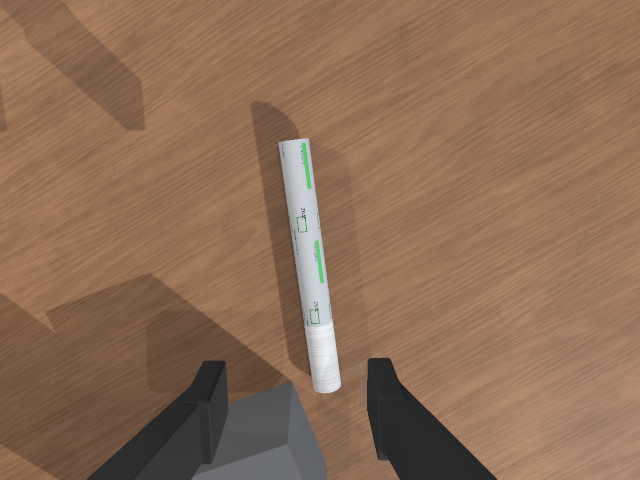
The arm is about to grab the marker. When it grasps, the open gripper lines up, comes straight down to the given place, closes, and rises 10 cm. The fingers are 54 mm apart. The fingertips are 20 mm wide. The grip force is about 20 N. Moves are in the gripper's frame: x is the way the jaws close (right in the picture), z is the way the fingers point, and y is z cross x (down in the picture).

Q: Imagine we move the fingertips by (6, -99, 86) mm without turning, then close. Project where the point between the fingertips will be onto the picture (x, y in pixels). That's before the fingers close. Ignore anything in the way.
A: (309, 132)

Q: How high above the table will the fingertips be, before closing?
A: 3 mm

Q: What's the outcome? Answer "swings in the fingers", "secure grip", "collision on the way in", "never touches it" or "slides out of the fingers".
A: secure grip
